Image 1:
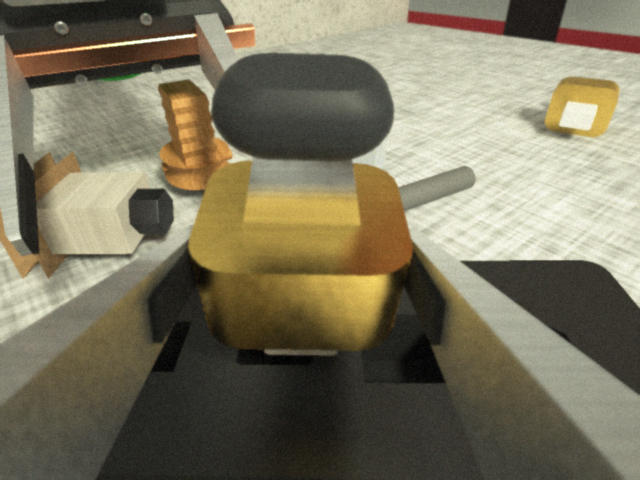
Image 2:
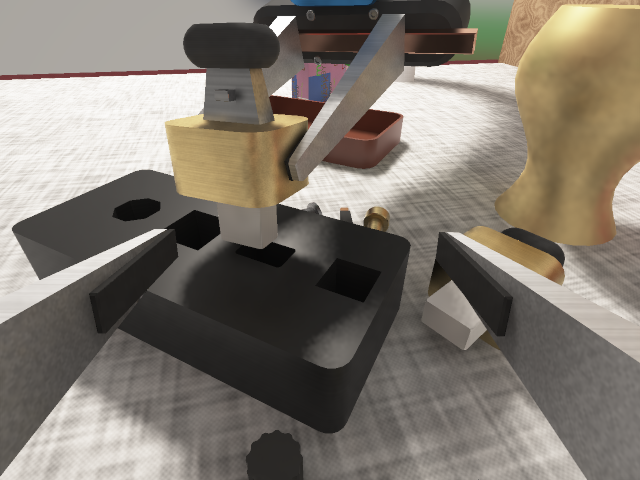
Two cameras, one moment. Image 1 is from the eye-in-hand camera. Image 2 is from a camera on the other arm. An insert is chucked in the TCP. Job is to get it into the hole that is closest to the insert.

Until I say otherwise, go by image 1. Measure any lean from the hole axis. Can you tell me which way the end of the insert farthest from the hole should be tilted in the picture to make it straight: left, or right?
Left
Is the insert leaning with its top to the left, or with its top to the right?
Top to the right
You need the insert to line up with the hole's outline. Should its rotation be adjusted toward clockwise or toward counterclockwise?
It should be adjusted toward clockwise.
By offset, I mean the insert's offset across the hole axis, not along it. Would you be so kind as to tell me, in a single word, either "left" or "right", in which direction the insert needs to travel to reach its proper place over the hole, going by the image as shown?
left
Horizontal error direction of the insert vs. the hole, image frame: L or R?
R
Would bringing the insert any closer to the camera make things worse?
Yes
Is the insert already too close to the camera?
Yes
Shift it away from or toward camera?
Away
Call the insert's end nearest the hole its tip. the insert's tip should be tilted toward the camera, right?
yes
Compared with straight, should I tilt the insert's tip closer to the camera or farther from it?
Closer to the camera.
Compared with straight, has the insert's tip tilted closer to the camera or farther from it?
Farther from the camera.
